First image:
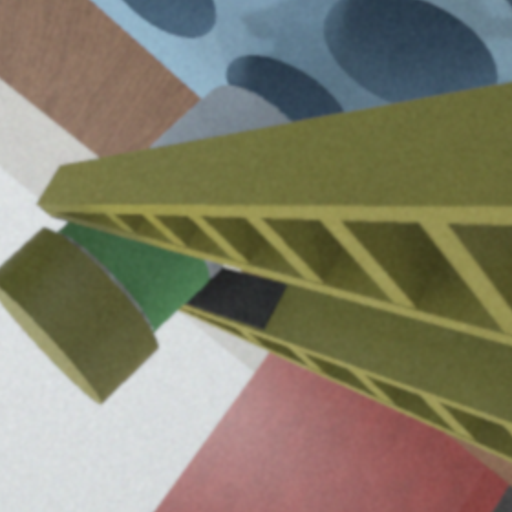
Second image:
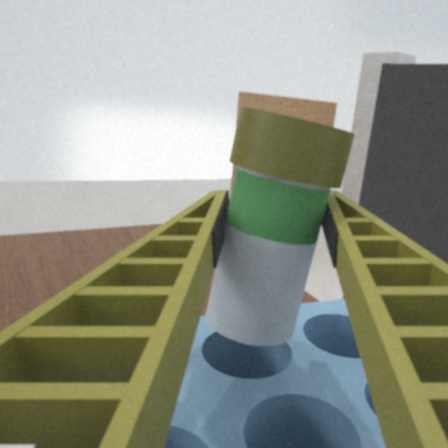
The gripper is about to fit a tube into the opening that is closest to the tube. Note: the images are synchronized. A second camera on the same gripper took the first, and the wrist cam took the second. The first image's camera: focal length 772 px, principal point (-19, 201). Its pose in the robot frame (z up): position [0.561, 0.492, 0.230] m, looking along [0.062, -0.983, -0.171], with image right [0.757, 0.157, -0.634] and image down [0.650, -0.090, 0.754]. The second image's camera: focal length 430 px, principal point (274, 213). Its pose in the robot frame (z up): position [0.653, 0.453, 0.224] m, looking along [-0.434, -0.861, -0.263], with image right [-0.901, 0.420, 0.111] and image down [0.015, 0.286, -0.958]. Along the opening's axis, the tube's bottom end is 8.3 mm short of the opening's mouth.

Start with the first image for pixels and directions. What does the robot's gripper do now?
Tilt the tube's back end 8° right, pivoting on its tip. Then guide it straight in.
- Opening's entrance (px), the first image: (284, 103)
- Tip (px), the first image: (261, 133)
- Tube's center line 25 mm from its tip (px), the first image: (174, 215)
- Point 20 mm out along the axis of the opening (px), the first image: (227, 176)
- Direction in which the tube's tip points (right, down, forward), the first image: [0.74, -0.66, 0.15]
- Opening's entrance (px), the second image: (247, 349)
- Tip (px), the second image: (249, 325)
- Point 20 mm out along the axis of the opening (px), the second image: (253, 289)
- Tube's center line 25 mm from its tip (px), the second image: (268, 246)
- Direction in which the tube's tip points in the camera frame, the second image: [-0.23, 0.96, 0.18]
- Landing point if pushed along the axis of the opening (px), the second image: (246, 349)
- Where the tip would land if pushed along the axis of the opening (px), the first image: (284, 103)
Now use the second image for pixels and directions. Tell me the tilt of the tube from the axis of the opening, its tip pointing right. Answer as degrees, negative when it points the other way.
-7
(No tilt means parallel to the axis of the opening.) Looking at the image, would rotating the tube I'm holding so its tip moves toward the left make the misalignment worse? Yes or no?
Yes
